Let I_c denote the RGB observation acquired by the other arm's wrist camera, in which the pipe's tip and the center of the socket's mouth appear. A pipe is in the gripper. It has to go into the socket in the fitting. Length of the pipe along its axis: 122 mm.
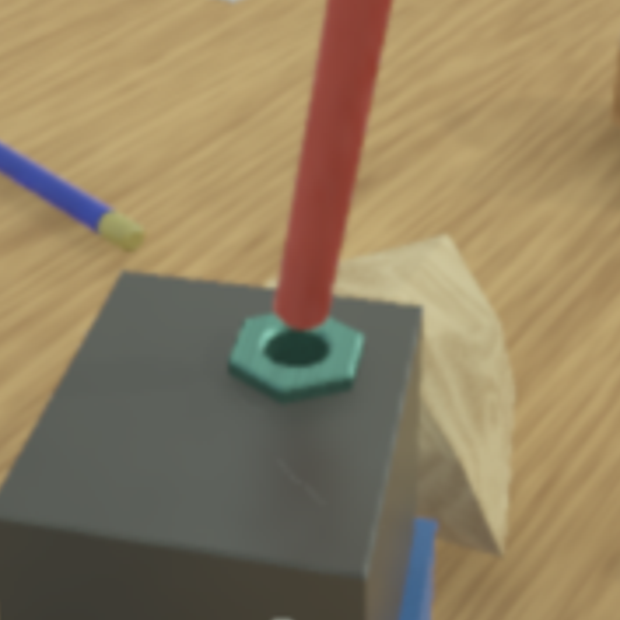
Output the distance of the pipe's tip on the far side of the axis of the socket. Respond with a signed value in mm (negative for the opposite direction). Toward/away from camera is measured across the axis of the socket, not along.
-2.4
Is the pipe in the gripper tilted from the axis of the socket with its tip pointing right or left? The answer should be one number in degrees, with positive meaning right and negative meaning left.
-8
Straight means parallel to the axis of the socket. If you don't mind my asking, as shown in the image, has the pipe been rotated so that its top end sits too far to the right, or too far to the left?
Its top end sits 8° too far to the right.
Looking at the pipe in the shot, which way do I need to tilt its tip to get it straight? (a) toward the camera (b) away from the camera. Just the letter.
a
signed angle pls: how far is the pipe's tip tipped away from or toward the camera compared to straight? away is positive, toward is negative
+8°
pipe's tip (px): [301, 309]
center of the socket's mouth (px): [296, 345]
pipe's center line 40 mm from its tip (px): [351, 42]
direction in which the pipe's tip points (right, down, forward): [-0.10, 0.82, 0.57]
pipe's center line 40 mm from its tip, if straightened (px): [299, 15]
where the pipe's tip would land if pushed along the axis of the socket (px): [301, 356]
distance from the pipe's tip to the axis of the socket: 2.5 mm
